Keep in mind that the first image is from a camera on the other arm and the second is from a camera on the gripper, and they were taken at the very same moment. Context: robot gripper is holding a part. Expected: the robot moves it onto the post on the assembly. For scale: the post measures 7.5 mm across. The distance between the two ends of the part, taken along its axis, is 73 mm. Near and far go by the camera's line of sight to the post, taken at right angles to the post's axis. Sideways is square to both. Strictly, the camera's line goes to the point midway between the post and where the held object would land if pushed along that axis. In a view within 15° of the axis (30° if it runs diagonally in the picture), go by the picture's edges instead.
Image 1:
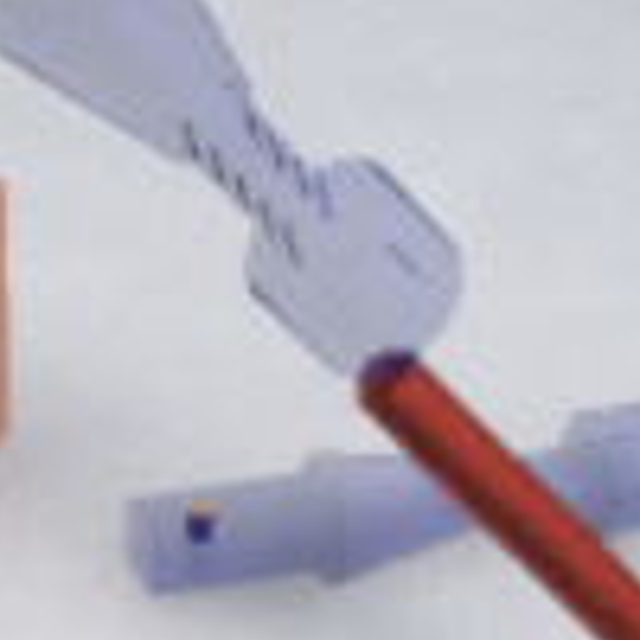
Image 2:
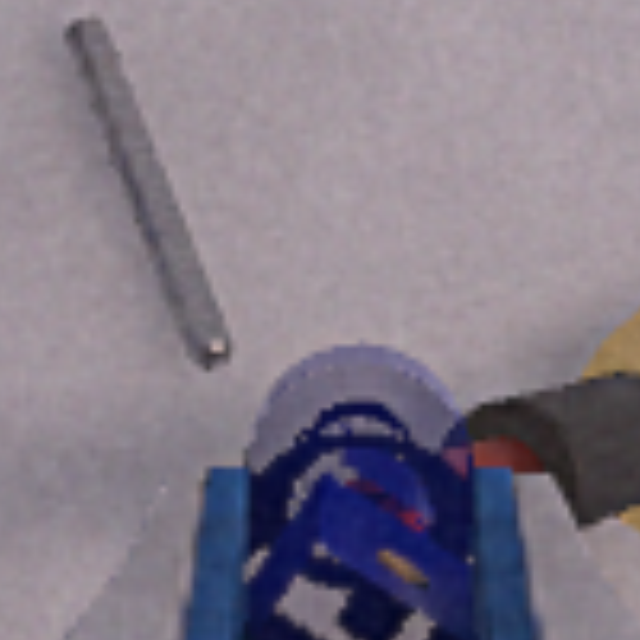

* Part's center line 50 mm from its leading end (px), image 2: x=359, y=580
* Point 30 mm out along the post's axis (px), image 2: x=243, y=564
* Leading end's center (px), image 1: x=390, y=306
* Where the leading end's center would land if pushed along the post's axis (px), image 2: x=368, y=449
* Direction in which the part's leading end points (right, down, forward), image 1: [0.58, 0.47, 0.66]
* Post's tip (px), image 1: x=373, y=368
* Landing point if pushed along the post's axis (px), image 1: x=407, y=323
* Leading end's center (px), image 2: x=359, y=452
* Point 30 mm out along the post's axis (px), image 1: x=152, y=148

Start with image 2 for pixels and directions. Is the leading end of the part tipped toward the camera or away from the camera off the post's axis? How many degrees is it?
Away, 15°

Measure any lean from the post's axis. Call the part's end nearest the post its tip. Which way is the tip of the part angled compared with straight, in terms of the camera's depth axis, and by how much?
Away from the camera, 15°
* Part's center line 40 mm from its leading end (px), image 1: x=134, y=43
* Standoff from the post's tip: 2.5 mm
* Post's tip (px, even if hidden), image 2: x=373, y=521
